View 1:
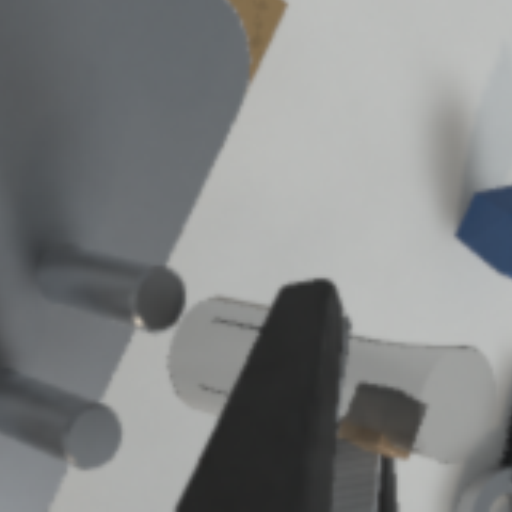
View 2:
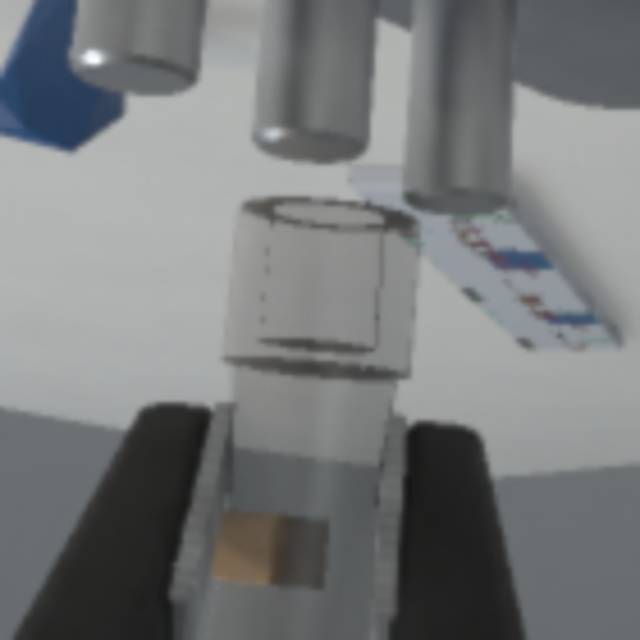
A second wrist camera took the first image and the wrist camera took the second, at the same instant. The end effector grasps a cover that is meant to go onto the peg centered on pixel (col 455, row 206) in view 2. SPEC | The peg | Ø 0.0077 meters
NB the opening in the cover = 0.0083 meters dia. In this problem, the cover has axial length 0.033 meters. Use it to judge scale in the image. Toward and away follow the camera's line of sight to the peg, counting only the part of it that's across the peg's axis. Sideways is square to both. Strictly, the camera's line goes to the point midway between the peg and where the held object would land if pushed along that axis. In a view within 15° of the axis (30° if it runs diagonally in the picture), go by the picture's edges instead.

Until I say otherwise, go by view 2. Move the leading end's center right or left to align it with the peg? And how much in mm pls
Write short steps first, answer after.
Leading end at (329, 214), peg at (455, 206)
Gap along the axis ≈ 0.4 mm
Pushed straight on, it lands at (329, 209)
Its miss has a component of 125.4 px left
Scale that way ≈ 13.9 px/mm
Offset = 125.4 / 13.9 = 9.0 mm
Final answer: right, 9.0 mm

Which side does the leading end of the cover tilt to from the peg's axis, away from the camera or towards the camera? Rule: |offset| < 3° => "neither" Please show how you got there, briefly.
If it were straight, the cover would be seen about 78° from end-on
It's seen about 80° from end-on
Its back end leans 80 - 78 = 2° away from the camera, so its leading end points towards the camera
Final answer: neither

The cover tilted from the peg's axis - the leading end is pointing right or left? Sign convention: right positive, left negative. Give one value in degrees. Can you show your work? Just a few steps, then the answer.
Leading end at (329, 214)
30 mm back along its center line: (293, 612)
If it were straight, that would be at (298, 613)
The difference has a component of 5.5 px left
At about 14.59 px/mm, that's 5.5 / 14.59 = 0.4 mm
Its back end leans asin(0.4 / 30) = 1° that way, so its leading end points right
Final answer: 1

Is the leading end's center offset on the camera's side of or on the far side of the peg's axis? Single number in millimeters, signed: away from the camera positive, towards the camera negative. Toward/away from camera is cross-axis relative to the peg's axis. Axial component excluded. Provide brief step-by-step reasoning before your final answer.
View 2: leading end at (329, 214), peg at (455, 206)
View 1: leading end at (213, 354), peg at (161, 300)
Let g be the gap along the axis, d the offset away from view 2's camera, and s the offset to the right in view 2
s ≈ -9.0 mm
In view 2 it looks 1.2 mm out along the axis: 0.97 g + 0.22 d + 0.01 s = 1.2
In view 1 it looks 4.6 mm across the axis (down is positive): -0.63 d - 0.77 s = 4.6
Solving: g = 0.5 mm, d = 3.7 mm
Final answer: 3.7

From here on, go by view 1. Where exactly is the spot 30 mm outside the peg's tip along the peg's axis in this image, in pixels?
(367, 346)

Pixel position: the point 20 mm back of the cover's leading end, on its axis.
(350, 385)

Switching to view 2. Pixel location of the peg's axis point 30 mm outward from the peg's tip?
(432, 614)

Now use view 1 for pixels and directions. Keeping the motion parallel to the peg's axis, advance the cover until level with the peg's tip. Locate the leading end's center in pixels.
(210, 353)
